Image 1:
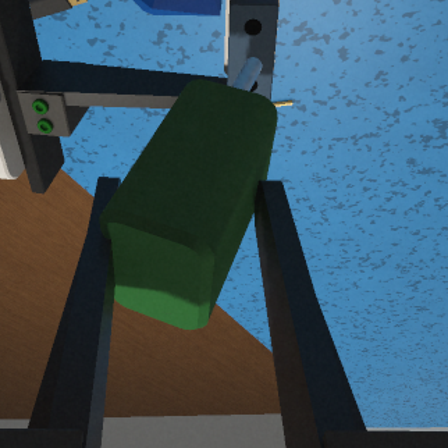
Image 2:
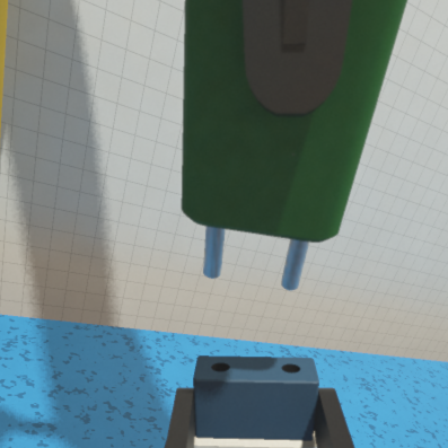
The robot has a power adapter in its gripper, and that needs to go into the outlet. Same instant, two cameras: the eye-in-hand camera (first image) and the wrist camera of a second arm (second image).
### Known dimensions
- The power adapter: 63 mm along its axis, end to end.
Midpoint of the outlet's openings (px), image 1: (251, 57)
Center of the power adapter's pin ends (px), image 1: (250, 93)
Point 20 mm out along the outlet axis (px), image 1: (251, 91)
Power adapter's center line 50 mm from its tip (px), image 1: (178, 231)
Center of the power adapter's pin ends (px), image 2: (250, 280)
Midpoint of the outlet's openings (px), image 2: (255, 367)
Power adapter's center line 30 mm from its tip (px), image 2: (270, 152)
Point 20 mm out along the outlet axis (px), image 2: (258, 297)
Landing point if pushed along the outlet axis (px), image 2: (248, 368)
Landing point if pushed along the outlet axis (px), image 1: (250, 51)
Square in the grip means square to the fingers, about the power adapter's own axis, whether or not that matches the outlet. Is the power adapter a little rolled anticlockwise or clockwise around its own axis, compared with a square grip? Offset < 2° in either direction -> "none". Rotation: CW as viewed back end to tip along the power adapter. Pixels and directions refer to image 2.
none
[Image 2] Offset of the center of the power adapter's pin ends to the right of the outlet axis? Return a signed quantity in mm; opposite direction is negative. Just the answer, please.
-2
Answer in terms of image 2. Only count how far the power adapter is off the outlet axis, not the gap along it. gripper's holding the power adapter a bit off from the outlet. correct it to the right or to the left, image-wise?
to the right
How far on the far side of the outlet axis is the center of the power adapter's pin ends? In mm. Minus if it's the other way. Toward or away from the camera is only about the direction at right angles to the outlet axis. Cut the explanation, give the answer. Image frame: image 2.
0
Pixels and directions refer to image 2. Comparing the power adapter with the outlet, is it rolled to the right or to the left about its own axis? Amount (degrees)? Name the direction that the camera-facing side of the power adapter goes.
Left, 4°
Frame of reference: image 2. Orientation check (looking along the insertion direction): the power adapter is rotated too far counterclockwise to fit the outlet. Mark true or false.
False
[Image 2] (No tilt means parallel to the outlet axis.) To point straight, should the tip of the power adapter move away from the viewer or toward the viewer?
toward
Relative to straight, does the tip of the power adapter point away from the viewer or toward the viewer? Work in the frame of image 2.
away
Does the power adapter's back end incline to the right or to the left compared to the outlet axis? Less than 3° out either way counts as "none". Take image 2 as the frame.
Right
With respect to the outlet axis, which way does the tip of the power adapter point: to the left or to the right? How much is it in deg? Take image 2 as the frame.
Left, 6°
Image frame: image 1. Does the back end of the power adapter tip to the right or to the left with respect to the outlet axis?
Left
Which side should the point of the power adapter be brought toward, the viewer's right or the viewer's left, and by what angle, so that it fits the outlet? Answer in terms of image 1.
The viewer's left, 17°
